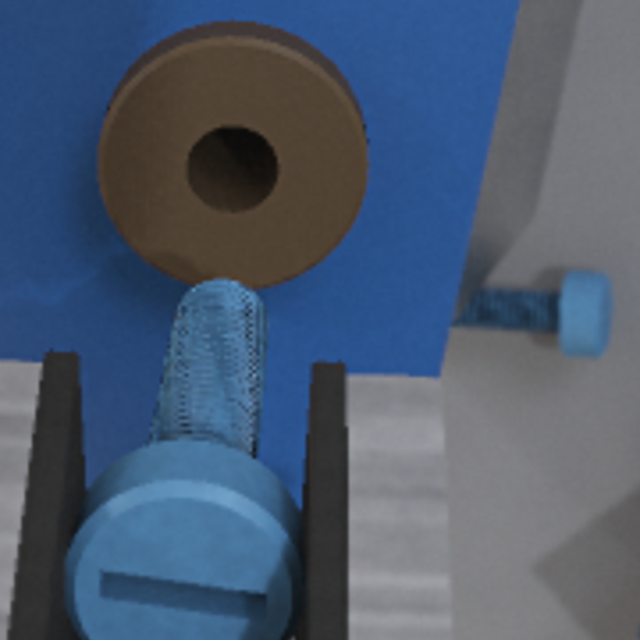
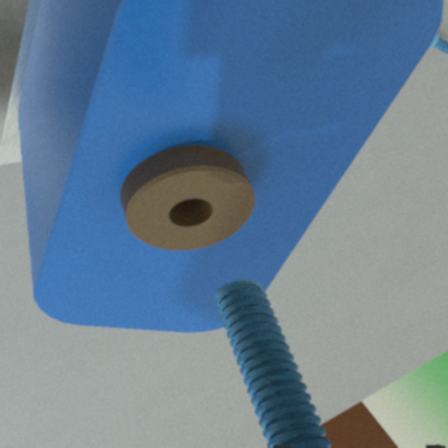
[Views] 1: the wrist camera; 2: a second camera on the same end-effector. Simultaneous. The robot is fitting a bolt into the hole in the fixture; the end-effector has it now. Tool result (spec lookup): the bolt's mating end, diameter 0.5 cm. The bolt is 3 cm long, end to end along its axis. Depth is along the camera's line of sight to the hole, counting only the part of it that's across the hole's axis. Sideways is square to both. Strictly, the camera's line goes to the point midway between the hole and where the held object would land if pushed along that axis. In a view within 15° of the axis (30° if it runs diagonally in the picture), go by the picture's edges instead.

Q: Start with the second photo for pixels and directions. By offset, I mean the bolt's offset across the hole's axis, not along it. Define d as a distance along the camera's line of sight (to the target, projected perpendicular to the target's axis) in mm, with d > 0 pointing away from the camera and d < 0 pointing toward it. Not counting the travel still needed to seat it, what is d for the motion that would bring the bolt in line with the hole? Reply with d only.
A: 3.4
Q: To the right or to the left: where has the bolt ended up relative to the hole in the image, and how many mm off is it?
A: To the right, 1.7 mm
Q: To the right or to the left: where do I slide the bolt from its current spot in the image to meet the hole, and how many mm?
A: To the left, 1.7 mm
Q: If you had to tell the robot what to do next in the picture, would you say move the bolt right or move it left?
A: I'd say move it left.
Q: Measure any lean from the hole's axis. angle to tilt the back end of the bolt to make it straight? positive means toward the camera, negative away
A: +3°
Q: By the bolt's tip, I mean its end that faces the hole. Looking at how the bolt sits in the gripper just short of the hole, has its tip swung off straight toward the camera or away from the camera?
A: Its tip has swung 3° toward the camera.
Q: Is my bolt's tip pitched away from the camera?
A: No.
